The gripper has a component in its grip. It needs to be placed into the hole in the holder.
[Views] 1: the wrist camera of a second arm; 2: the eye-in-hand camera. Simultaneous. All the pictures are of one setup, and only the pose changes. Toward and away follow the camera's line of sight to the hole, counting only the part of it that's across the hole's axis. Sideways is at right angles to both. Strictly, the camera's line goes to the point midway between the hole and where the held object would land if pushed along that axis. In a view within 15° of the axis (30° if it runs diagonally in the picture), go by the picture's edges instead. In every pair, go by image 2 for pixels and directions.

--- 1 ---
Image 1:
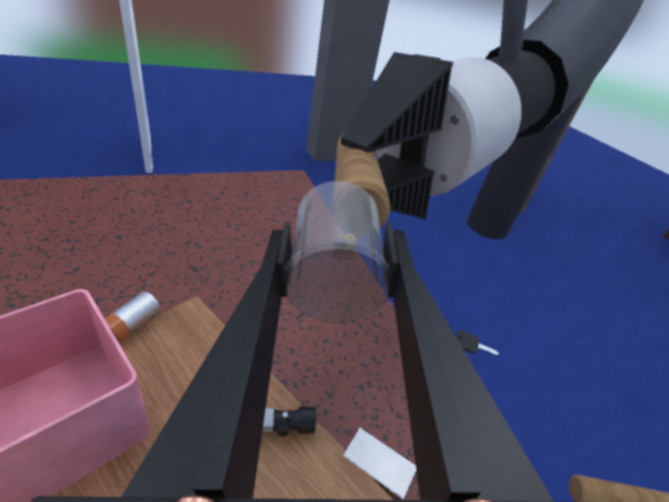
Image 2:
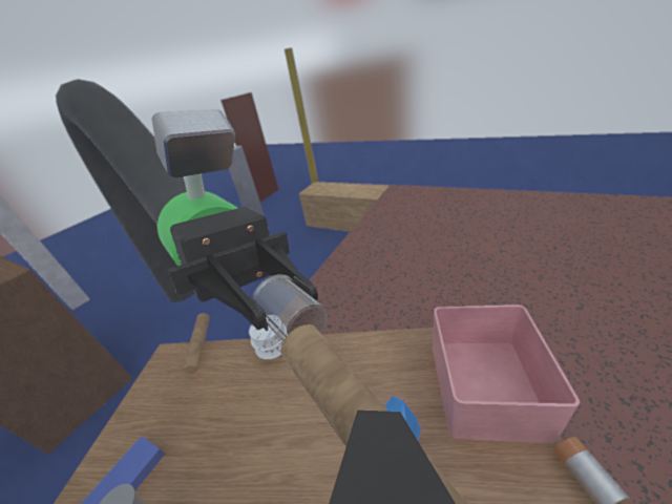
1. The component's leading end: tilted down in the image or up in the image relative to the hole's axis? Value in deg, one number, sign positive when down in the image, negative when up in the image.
-6

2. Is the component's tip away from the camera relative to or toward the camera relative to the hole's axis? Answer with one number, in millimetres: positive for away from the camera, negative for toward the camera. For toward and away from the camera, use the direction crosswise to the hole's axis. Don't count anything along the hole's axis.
-4.1

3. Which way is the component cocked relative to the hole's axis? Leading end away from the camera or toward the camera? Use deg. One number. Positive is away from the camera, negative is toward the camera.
-10

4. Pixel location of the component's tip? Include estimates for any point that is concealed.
(296, 338)

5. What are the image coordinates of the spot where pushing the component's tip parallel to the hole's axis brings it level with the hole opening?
(293, 335)

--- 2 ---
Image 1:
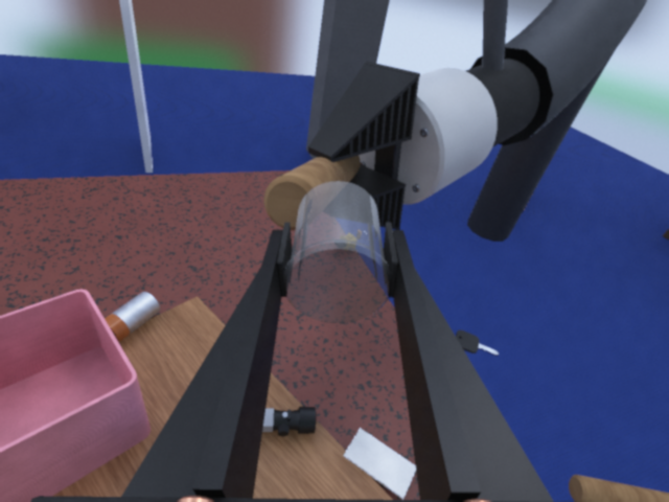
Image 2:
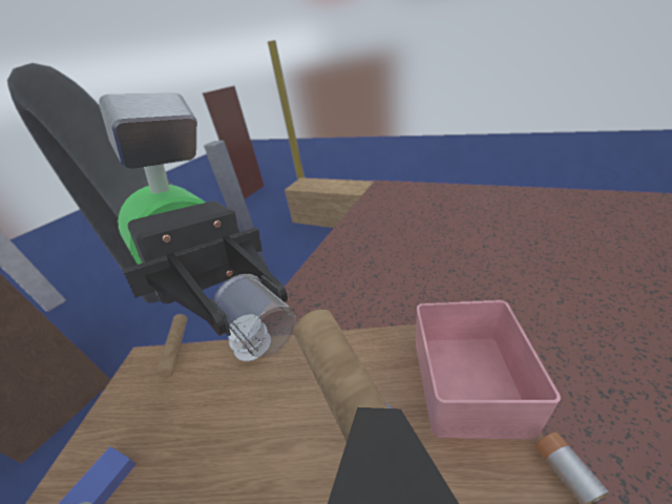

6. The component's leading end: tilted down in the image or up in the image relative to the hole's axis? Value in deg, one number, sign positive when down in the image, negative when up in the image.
-18

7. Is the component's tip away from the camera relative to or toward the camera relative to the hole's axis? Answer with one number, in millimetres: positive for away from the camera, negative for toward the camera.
8.5

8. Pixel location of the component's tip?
(311, 320)

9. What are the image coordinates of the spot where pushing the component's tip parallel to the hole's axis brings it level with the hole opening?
(303, 314)
